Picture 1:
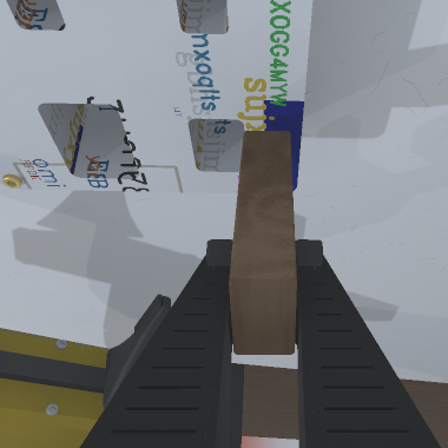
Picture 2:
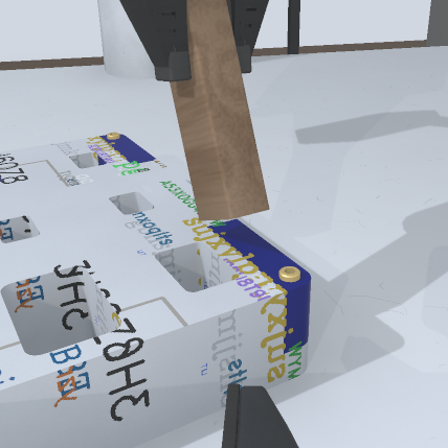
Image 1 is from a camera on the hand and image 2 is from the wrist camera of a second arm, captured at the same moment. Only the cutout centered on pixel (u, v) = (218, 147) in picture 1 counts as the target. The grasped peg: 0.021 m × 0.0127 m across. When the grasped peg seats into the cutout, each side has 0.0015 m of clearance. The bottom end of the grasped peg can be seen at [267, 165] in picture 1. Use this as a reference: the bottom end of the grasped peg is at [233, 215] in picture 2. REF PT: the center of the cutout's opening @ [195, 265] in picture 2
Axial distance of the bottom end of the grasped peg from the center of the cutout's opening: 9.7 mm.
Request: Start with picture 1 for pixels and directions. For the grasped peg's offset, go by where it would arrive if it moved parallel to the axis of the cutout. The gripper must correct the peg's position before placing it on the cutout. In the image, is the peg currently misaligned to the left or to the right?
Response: To the right

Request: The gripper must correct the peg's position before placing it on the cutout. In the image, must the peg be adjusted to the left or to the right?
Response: To the left

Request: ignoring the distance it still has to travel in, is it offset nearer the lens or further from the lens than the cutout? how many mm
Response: nearer the lens, 5.5 mm

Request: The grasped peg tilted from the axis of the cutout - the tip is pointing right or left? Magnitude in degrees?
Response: Right, 1°

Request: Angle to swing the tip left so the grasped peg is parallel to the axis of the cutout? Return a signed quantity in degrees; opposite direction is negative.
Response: +1

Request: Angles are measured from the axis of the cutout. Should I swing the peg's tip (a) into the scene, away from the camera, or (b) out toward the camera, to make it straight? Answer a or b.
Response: b

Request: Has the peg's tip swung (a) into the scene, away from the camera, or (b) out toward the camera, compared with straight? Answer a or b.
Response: a
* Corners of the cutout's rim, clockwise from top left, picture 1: [187, 118], [243, 119], [246, 172], [196, 171]
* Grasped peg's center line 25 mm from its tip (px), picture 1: [266, 215]
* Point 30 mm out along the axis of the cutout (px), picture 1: [212, 235]
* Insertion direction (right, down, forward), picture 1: [0.01, -0.90, 0.44]
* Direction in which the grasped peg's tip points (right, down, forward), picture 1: [0.00, -0.64, 0.76]
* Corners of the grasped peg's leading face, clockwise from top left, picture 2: [198, 220], [235, 211], [271, 209], [230, 219]
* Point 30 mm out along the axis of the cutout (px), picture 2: [191, 162]
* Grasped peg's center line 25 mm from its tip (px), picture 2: [215, 128]
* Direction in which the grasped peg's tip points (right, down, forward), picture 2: [0.20, 0.98, 0.06]
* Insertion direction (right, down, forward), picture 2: [0.00, 0.91, 0.41]
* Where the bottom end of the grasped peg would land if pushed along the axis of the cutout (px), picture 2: [233, 245]
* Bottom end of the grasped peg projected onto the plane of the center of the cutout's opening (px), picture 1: [267, 138]

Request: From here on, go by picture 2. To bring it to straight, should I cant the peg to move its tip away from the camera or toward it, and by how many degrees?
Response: Tip away from the camera, 21°

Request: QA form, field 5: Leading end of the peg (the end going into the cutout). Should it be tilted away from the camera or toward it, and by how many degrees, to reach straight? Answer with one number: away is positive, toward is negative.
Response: 21°

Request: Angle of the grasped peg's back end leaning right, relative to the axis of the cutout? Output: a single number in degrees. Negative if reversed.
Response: -10
